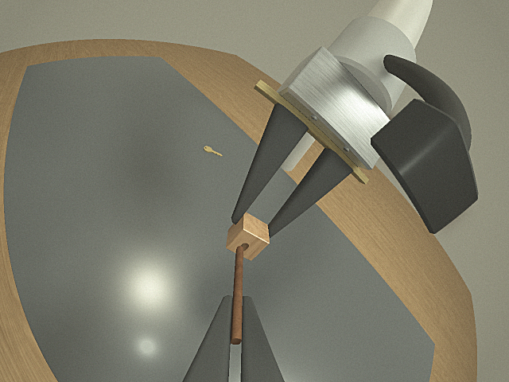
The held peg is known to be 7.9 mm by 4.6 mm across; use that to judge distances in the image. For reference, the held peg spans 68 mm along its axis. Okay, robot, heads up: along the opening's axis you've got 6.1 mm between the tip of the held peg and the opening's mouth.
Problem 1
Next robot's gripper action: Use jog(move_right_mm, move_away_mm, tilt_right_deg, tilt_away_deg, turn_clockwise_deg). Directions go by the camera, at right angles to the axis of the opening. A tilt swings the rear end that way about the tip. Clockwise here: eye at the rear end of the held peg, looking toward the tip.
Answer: jog(2.9, 2.4, 0, 3, 22)
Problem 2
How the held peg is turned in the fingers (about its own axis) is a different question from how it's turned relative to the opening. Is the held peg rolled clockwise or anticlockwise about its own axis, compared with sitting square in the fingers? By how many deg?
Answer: Unclear from this view: probably between 20° clockwise and 10° anticlockwise. A closer look or another angle would help.
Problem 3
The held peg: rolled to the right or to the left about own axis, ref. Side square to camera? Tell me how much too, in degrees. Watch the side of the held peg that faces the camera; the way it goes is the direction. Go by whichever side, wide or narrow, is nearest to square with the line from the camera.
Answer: Unclear from this view: somewhere between 2° right and 32° right. I'd look again from closer, or from another side.
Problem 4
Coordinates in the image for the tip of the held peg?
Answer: (239, 250)
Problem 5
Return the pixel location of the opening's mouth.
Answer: (243, 247)
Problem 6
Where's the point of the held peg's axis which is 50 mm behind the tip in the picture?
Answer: (237, 311)
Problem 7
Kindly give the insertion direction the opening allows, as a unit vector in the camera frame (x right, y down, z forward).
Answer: [-0.01, -0.46, 0.89]
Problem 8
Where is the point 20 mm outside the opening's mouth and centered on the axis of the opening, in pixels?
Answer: (243, 267)
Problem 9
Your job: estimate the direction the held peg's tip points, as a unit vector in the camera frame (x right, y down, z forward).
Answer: [-0.03, -0.42, 0.91]
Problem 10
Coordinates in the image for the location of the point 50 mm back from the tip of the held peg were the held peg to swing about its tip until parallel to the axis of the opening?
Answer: (236, 313)
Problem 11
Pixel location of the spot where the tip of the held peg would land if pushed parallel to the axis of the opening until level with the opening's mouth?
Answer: (239, 244)
